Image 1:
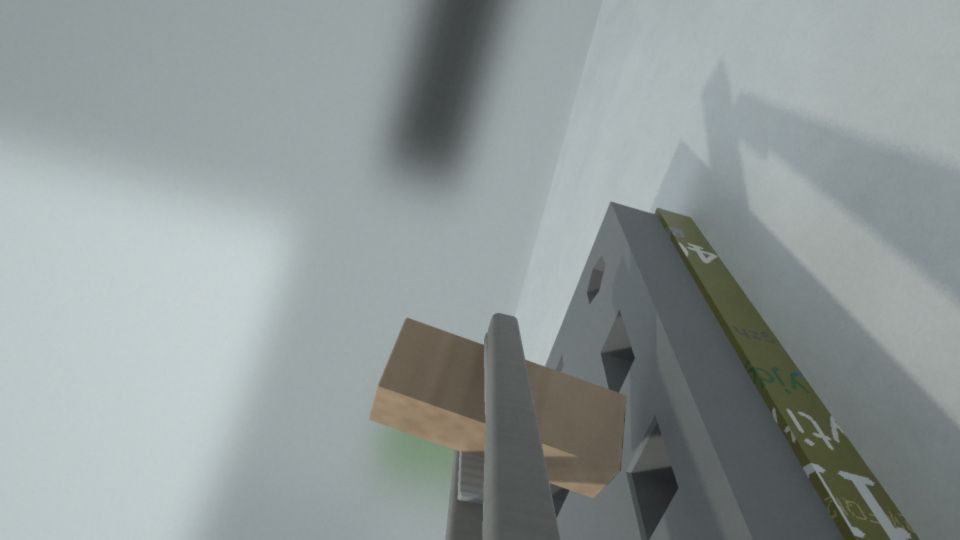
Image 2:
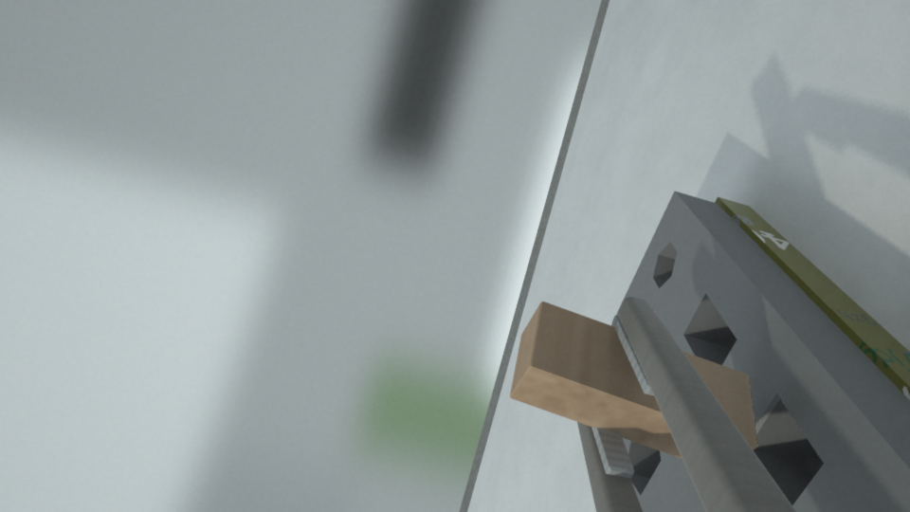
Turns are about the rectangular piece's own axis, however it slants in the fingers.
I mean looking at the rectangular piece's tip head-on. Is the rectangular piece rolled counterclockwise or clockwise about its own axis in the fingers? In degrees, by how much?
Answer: 22° counterclockwise
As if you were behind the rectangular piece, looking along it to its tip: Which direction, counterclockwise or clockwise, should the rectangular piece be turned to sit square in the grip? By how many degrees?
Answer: 22° counterclockwise
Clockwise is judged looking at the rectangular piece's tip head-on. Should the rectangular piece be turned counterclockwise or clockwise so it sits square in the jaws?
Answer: clockwise
